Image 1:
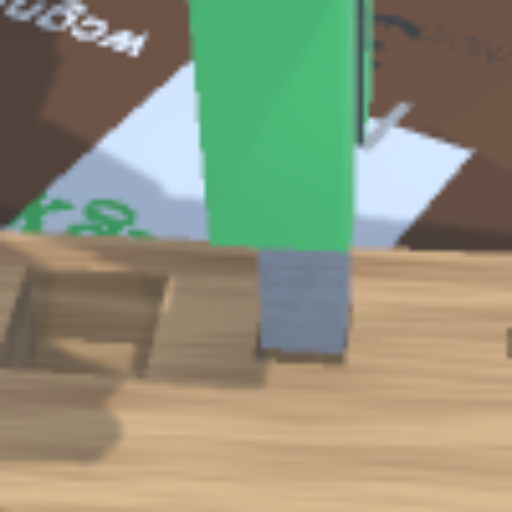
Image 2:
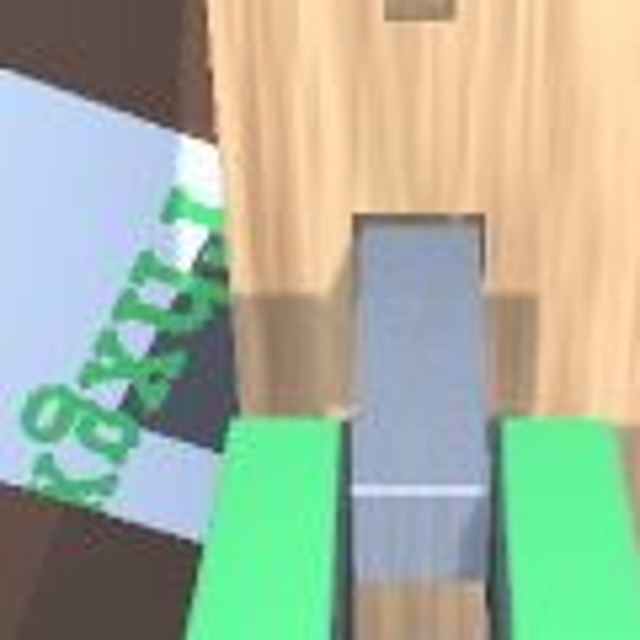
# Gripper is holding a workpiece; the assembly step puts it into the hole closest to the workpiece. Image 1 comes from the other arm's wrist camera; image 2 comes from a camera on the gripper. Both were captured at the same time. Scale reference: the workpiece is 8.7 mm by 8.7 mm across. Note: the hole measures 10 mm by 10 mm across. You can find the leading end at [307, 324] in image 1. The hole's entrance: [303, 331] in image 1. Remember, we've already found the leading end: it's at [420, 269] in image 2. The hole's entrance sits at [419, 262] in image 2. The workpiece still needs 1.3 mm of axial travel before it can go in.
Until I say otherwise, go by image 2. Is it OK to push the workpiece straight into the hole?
Yes. It's lined up and straight, so slide it straight in.
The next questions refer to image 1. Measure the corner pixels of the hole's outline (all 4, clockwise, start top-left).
[264, 299], [352, 303], [344, 365], [252, 361]
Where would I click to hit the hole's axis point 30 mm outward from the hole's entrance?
[293, 109]
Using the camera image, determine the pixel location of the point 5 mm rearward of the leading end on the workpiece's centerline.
[306, 290]
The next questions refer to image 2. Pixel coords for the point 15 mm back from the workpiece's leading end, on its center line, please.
[420, 413]
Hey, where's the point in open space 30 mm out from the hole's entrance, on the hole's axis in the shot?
[416, 581]
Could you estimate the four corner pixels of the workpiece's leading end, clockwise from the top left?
[361, 224], [479, 224], [477, 312], [363, 312]
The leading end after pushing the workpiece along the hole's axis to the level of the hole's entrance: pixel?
[420, 258]
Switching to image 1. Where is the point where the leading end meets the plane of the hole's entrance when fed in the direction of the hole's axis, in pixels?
[307, 332]
